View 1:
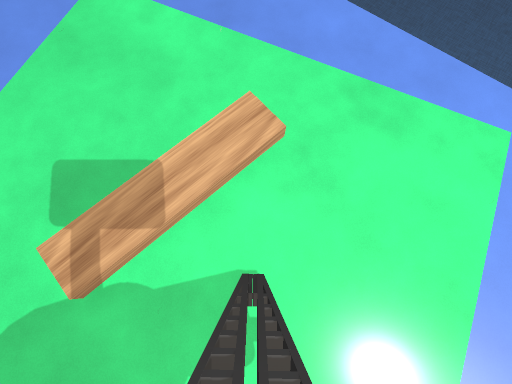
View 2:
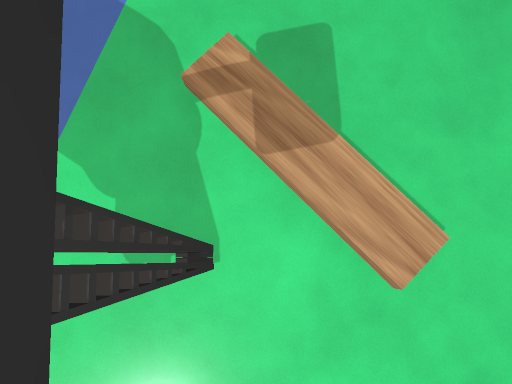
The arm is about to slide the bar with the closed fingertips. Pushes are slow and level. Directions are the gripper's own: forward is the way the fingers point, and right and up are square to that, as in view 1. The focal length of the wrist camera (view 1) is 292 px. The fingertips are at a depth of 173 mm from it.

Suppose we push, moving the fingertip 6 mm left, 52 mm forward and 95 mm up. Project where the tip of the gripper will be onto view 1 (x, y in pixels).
[247, 119]

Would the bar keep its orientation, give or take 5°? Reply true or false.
false

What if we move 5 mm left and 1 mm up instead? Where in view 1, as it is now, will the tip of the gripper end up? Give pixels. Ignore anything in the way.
[244, 277]
